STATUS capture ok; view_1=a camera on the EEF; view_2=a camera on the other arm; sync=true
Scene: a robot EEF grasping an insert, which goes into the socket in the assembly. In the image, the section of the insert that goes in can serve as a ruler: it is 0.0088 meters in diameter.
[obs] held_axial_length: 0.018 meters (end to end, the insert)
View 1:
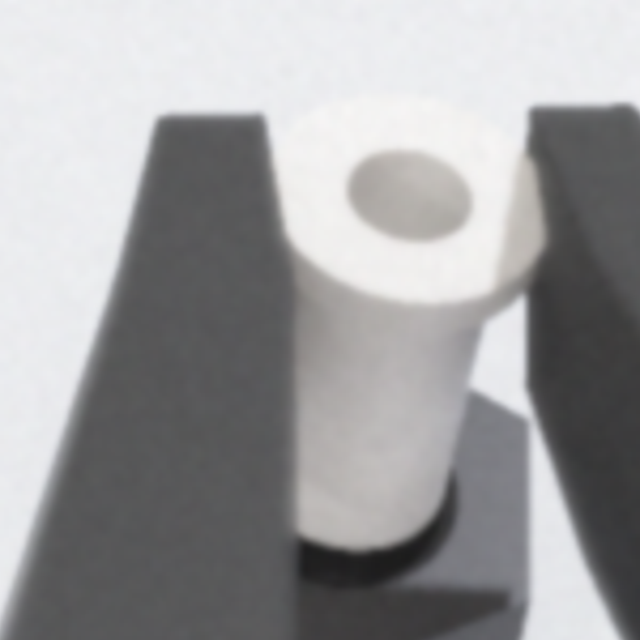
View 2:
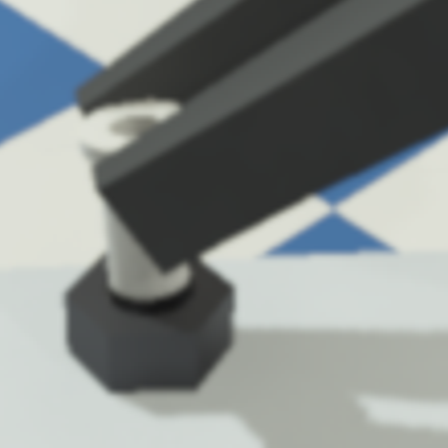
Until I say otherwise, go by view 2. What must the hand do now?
Tilt the insert's rear end 5° right and 3° closer to the camera, pivoting on its tip. Then push it straight in.
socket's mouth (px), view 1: [345, 491]
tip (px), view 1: [347, 469]
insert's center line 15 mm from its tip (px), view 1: [398, 246]
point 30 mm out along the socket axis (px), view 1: [411, 59]
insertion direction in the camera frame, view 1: [-0.05, 0.70, 0.71]
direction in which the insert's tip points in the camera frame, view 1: [-0.11, 0.75, 0.65]
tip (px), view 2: [149, 277]
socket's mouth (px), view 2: [149, 289]
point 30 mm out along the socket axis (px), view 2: [148, 33]
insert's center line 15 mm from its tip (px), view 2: [137, 153]
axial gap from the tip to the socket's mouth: 2 mm
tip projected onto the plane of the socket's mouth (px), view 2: [149, 290]
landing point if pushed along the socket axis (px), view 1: [344, 491]
